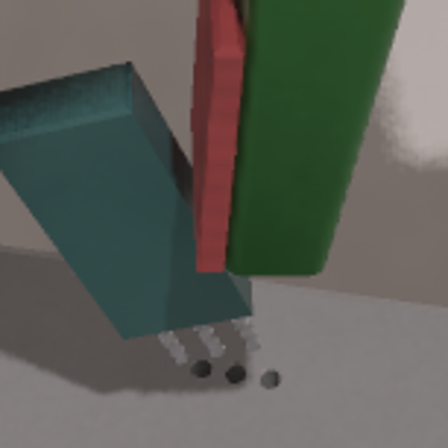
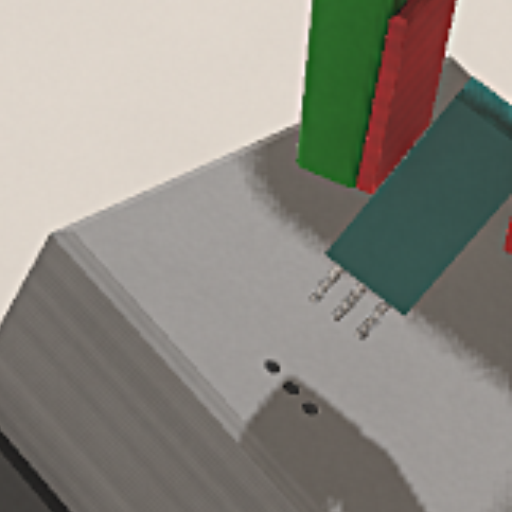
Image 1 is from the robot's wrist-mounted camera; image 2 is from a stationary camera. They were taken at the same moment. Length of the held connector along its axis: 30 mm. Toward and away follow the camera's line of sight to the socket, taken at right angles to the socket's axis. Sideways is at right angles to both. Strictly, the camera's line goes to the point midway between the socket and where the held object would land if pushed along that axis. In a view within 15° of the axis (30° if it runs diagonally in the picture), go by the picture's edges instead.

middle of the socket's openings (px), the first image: (235, 373)
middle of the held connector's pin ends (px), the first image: (217, 350)
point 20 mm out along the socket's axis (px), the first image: (171, 222)
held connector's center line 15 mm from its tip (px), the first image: (144, 238)
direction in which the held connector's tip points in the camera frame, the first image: [0.35, 0.55, 0.76]
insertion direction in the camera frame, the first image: [0.26, 0.58, 0.78]
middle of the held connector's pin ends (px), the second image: (336, 317)
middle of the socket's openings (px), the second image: (292, 387)
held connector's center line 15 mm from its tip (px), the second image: (419, 219)
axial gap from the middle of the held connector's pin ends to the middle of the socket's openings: 7.9 mm
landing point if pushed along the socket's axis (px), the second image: (302, 370)
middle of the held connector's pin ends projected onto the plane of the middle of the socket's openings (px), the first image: (240, 404)
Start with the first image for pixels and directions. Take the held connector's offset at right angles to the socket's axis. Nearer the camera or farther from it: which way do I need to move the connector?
Farther from it.
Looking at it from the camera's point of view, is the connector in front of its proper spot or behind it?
front
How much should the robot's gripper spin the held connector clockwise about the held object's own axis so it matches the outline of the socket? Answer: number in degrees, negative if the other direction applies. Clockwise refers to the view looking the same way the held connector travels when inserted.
+18
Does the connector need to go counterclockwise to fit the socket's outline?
No
